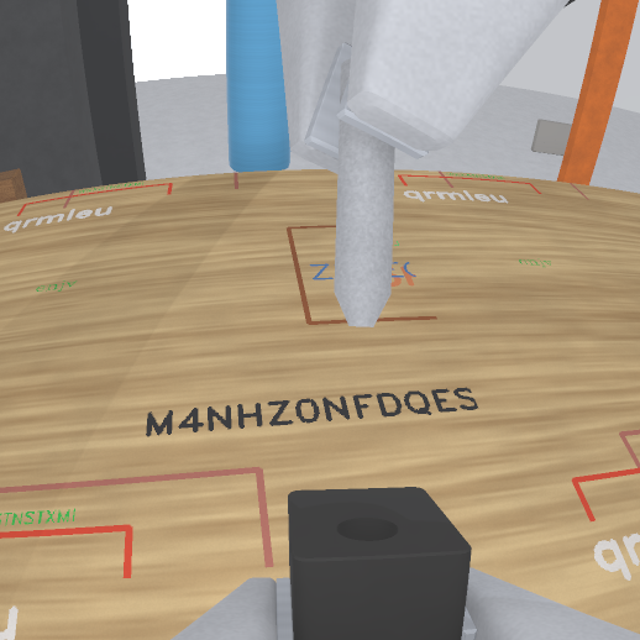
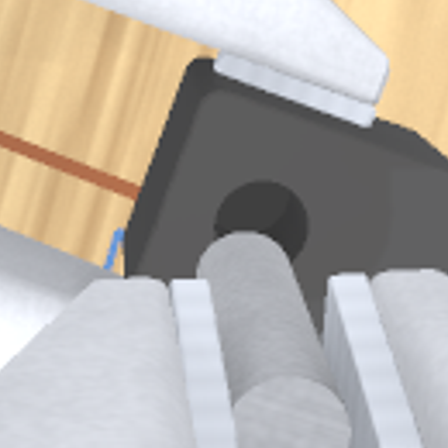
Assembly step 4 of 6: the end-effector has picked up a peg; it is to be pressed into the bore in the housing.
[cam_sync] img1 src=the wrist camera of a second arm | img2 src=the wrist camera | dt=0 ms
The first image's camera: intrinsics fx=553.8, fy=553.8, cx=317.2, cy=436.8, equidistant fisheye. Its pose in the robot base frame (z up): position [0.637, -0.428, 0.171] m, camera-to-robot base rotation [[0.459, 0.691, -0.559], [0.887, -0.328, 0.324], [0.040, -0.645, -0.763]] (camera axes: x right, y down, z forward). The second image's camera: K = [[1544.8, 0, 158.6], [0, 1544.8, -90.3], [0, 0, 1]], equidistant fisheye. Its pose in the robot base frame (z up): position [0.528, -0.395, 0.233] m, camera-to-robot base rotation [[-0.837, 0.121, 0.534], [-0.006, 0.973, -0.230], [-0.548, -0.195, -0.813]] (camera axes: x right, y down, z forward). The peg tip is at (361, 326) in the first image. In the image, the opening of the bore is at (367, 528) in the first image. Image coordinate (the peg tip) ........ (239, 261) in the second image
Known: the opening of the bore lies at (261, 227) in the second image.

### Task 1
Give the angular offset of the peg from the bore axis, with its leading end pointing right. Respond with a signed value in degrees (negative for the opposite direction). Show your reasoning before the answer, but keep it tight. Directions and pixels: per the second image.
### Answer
Leading end at (239, 261)
30 mm back along its center line: (276, 398)
If it were straight, that would be at (278, 380)
The difference has a component of 1.6 px left
At about 16.47 px/mm, that's 1.6 / 16.47 = 0.1 mm
Its back end leans asin(0.1 / 30) = 0° that way
Answer: 0
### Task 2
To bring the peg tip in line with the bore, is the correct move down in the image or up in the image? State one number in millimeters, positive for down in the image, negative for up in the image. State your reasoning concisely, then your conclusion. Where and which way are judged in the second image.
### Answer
Leading end at (239, 261), bore at (261, 227)
Gap along the axis ≈ 29.9 mm
Pushed straight in, it lands at (215, 188)
Its miss has a component of 39.6 px up in the image
Scale that way ≈ 9.88 px/mm
Offset = 39.6 / 9.88 = 4.0 mm
Answer: 4.0
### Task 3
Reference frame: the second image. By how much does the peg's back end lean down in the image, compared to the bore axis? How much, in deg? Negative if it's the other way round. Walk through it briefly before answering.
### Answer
Leading end at (239, 261)
30 mm back along its center line: (276, 398)
If it were straight, that would be at (278, 380)
The difference has a component of 17.8 px down in the image
At about 15.44 px/mm, that's 17.8 / 15.44 = 1.2 mm
Its back end leans asin(1.2 / 30) = 2° that way, so its leading end points up in the image
Answer: 2
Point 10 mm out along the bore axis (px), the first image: (368, 464)
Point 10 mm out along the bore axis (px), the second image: (271, 250)
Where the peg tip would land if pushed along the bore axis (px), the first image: (358, 544)
